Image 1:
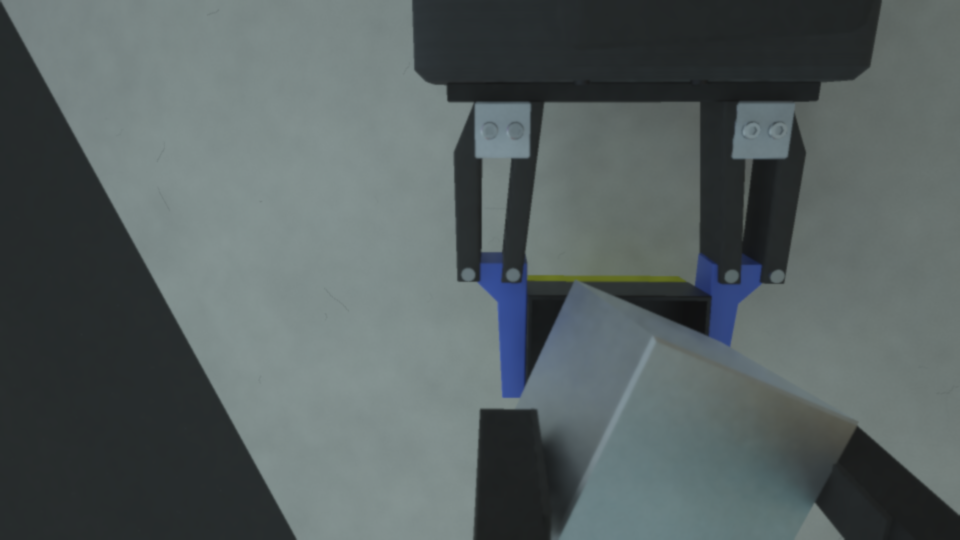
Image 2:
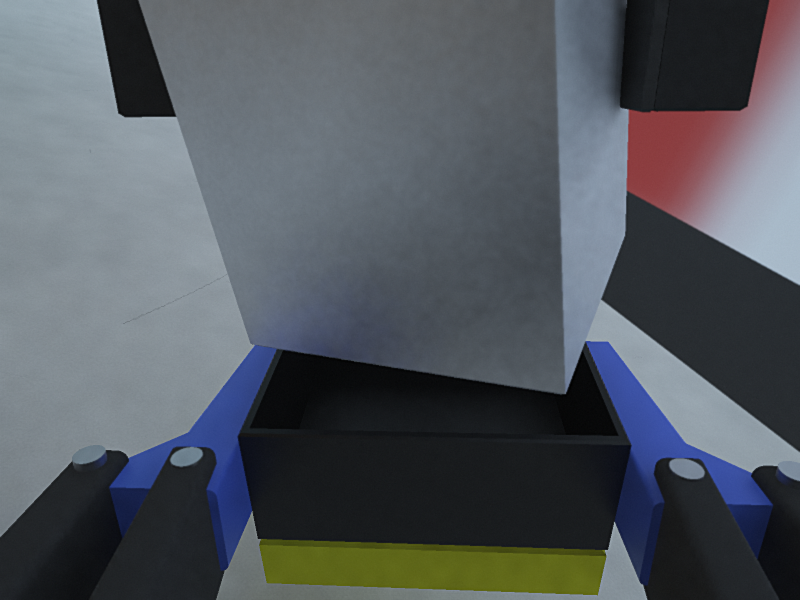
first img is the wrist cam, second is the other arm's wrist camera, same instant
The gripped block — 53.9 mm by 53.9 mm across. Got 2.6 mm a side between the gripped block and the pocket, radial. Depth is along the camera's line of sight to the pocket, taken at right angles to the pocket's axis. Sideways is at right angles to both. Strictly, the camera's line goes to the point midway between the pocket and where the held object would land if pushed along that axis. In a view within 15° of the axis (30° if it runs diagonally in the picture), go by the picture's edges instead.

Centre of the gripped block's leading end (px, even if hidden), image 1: (612, 385)
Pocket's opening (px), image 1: (615, 382)
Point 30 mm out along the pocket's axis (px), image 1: (636, 420)
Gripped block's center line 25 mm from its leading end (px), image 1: (642, 419)
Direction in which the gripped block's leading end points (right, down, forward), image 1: [-0.11, -0.18, 0.98]
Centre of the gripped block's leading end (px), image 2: (452, 289)
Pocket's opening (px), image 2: (431, 335)
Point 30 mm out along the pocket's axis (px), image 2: (432, 194)
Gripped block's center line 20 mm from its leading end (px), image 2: (439, 186)
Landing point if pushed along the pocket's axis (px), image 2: (450, 346)
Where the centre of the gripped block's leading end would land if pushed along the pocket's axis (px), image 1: (604, 371)
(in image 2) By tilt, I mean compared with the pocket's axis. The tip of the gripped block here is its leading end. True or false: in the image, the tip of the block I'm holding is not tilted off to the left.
True
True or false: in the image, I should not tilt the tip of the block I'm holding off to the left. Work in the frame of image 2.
False
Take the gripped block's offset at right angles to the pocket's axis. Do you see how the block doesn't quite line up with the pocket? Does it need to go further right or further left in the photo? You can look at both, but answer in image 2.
It needs to go further left.
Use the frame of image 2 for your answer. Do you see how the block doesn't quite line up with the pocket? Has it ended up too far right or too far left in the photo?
It's ended up too far right.
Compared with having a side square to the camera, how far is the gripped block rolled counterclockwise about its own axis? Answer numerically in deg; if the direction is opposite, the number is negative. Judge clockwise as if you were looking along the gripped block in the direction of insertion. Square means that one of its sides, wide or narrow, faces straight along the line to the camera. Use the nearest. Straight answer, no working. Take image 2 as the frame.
-25.4
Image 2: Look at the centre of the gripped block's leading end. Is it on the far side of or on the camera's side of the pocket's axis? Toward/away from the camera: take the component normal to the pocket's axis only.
Camera's side
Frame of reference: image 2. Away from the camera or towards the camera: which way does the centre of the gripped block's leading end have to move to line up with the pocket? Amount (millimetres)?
4.0 mm away
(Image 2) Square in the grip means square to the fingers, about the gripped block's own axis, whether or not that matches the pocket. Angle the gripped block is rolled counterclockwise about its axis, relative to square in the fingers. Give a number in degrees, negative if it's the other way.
-23.8
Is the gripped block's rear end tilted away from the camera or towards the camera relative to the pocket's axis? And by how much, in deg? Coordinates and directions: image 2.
0.0°
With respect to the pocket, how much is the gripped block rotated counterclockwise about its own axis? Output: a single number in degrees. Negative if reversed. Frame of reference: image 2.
-23.8
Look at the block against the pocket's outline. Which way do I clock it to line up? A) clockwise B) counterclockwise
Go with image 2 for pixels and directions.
B
